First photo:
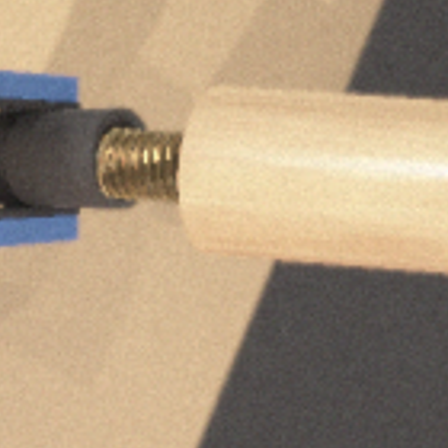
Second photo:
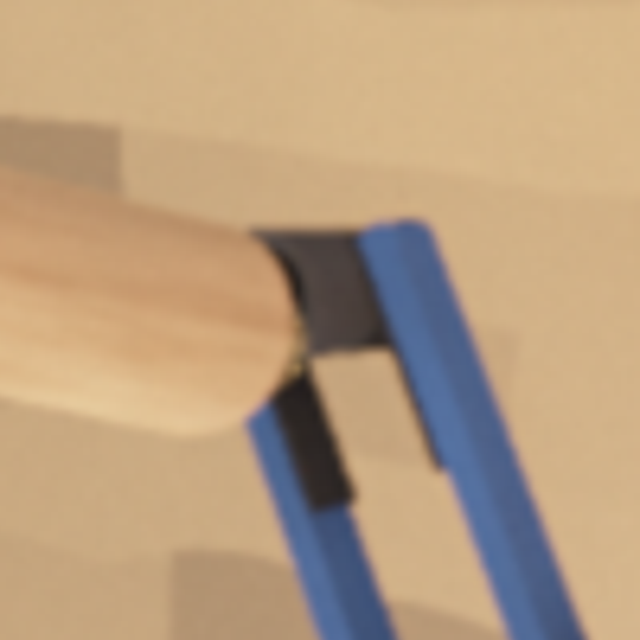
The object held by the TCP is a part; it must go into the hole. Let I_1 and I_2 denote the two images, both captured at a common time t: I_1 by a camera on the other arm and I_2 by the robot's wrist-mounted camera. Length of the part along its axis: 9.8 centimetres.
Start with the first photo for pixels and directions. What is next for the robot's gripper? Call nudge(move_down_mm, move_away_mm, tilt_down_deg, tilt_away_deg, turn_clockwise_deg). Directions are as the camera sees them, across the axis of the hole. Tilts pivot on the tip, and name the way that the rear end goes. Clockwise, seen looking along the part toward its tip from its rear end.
nudge(-0.6, 5.6, -3, -8, 0)
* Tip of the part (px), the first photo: (112, 163)
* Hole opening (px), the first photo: (123, 158)
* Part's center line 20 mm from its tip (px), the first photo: (246, 172)
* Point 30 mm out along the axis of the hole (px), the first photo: (311, 159)
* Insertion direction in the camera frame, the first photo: [-0.78, 0.00, 0.63]
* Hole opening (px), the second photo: (253, 295)
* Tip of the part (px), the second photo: (264, 343)
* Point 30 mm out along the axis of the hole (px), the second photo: (106, 303)
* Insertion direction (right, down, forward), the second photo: [0.65, 0.01, 0.76]
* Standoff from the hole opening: 2 mm
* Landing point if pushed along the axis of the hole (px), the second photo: (275, 342)
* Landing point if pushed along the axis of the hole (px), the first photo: (99, 163)

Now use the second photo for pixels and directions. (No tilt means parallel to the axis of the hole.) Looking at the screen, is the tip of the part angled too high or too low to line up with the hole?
Too low

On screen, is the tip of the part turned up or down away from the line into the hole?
down
